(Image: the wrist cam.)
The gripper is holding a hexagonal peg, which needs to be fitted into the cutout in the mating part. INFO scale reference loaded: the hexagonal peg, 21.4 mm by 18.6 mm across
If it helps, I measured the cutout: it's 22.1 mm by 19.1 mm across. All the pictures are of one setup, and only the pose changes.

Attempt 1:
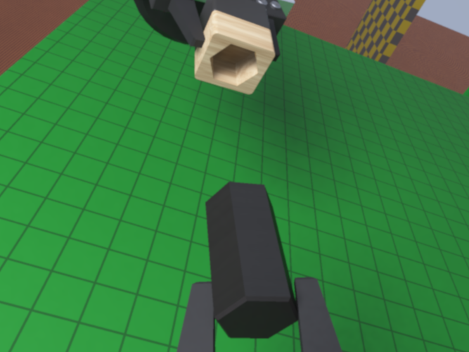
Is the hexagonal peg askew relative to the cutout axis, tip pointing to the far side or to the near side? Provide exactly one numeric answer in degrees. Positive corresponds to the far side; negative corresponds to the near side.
9

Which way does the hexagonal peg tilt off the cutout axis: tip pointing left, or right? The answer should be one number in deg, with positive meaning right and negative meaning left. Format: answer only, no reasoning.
-4

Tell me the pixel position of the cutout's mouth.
[234, 65]

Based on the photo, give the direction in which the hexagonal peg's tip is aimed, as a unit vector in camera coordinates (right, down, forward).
[-0.11, -0.64, 0.76]

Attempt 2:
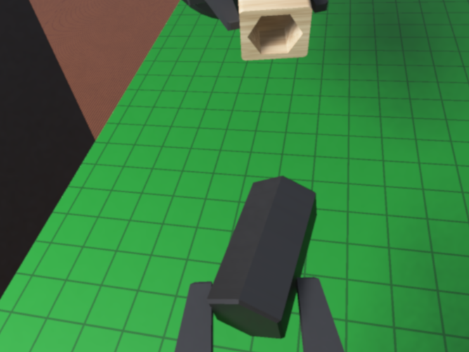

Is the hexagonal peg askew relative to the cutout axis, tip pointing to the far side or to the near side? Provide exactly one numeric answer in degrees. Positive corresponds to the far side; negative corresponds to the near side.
8

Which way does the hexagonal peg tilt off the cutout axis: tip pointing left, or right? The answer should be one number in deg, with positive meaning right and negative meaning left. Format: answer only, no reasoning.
20

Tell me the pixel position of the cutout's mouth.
[275, 35]

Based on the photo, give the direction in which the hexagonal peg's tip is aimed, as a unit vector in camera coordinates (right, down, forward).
[0.33, -0.72, 0.60]

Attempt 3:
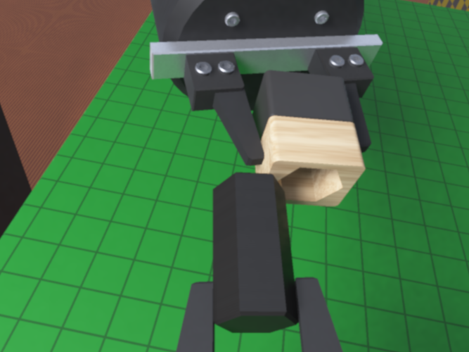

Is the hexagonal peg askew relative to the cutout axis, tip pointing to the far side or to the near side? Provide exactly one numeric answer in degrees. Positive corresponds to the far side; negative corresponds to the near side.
0

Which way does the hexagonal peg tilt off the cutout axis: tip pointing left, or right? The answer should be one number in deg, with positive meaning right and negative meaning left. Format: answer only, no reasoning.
0

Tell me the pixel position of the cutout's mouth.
[308, 185]

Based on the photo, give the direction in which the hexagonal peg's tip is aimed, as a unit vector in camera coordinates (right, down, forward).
[-0.03, -0.82, 0.58]

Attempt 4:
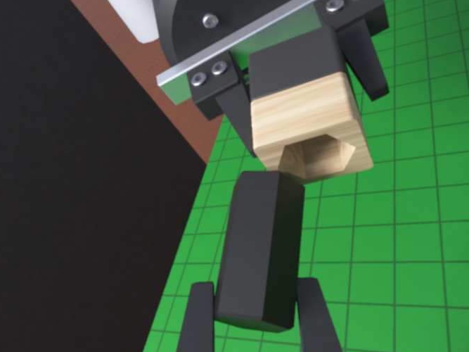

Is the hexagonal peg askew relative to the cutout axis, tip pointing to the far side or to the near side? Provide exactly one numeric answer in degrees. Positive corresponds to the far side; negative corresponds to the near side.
-4

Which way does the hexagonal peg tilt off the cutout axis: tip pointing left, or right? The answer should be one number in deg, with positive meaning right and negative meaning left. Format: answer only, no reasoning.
11

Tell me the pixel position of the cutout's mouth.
[315, 158]

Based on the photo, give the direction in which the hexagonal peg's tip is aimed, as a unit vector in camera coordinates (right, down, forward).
[0.16, -0.86, 0.49]

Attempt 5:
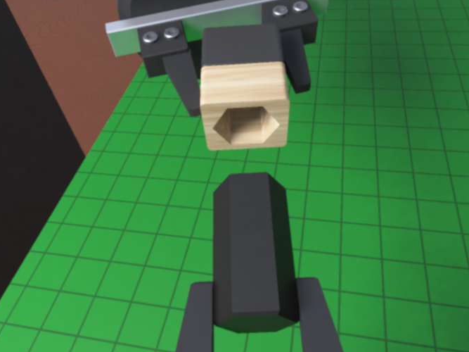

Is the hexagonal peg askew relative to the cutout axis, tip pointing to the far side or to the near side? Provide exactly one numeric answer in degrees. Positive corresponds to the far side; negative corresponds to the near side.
0

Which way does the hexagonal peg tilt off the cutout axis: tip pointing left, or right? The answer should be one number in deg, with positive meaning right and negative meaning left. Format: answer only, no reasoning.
0

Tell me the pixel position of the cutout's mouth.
[245, 126]

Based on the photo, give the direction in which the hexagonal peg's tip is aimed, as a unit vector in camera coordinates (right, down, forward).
[-0.02, -0.82, 0.58]

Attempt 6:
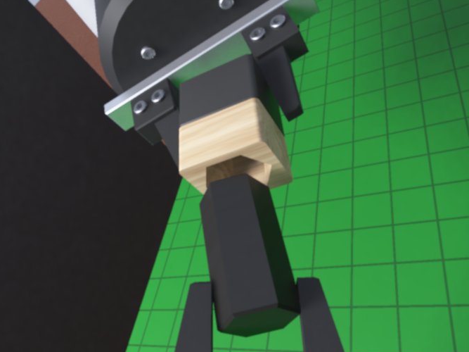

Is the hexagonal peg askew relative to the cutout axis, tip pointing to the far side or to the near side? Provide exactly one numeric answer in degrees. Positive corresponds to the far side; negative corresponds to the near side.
3

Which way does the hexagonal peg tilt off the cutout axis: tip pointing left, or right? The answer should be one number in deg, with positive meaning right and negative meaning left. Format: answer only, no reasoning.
-6

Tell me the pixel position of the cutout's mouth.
[237, 176]

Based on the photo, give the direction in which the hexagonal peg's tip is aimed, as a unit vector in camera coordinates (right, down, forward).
[-0.17, -0.76, 0.63]
